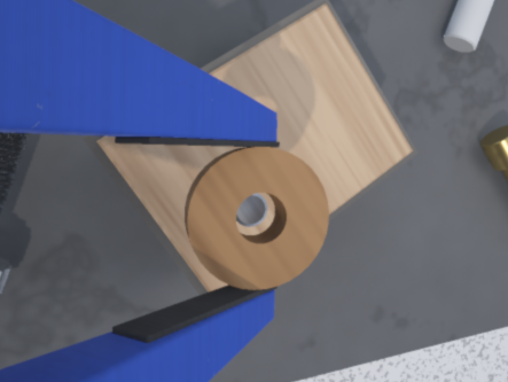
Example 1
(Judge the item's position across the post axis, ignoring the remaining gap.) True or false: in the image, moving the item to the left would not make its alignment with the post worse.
False
